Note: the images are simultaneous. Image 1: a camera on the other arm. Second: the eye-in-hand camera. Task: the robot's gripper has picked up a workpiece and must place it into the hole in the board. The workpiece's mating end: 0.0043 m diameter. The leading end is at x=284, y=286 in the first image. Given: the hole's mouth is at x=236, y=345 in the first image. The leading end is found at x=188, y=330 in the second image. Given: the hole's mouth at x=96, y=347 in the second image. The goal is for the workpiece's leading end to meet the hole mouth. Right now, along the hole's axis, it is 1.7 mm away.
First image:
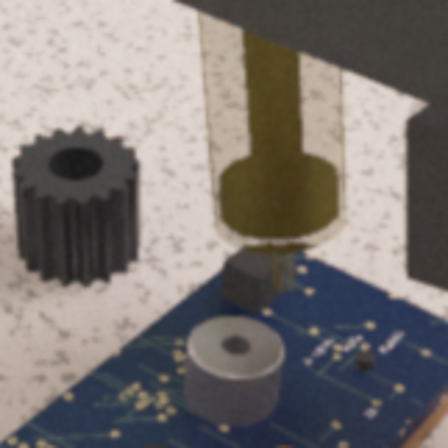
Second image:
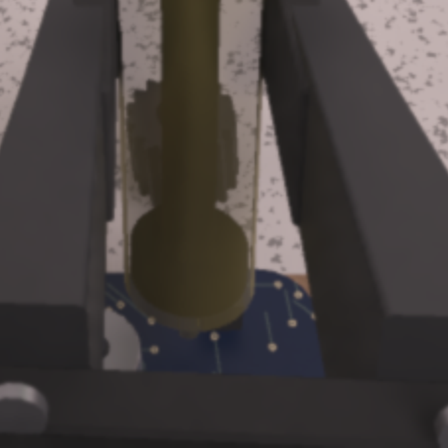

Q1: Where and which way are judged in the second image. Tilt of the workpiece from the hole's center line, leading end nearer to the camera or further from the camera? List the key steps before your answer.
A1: Leading end at x=188, y=330
50 mm back along its center line: x=189, y=92
If it were straight, that would be at x=197, y=137
The difference has a component of 49.1 px further from the camera
At about 5.35 px/mm, that's 49.1 / 5.35 = 9.2 mm
Its back end leans asin(9.2 / 50) = 11° that way, so its leading end points nearer to the camera
Final answer: nearer
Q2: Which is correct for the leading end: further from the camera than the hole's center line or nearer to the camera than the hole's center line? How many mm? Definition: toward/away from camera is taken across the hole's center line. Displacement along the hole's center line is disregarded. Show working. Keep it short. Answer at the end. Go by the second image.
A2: The second image: leading end at x=188, y=330, hole at x=96, y=347
The first image: leading end at x=284, y=286, hole at x=236, y=345
Let g be the gap along the axis, d the offset away from the second image's camera, and s the offset to the right in the second image
s ≈ 15.6 mm
In the second image it looks 2.1 mm out along the axis: 0.49 g + 0.87 d - 0.07 s = 2.1
In the first image it looks 10.5 mm out along the axis: 0.77 g + 0.37 d + 0.52 s = 10.5
Solving: g = 1.8 mm, d = 2.6 mm
Final answer: further, 2.6 mm
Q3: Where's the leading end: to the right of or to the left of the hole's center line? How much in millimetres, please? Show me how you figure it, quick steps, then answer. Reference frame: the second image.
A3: Leading end at x=188, y=330, hole at x=96, y=347
Gap along the axis ≈ 1.7 mm
Pushed straight in, it lands at x=187, y=336
Its miss has a component of 92.1 px to the right
Scale that way ≈ 5.91 px/mm
Offset = 92.1 / 5.91 = 15.6 mm
Final answer: right, 15.6 mm
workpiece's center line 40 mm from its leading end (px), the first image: x=271, y=58
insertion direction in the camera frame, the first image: [-0.10, 0.78, 0.62]
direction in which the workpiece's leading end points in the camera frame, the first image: [0.06, 0.84, 0.53]
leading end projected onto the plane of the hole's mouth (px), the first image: x=283, y=294
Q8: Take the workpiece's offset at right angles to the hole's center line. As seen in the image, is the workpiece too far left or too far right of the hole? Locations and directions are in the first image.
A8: Too far right
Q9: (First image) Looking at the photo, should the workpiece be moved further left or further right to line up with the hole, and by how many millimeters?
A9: Further left, 6.4 mm
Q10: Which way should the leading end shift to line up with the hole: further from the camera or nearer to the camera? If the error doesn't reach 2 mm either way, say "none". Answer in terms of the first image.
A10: nearer
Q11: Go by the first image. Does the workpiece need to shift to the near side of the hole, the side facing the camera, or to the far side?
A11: near
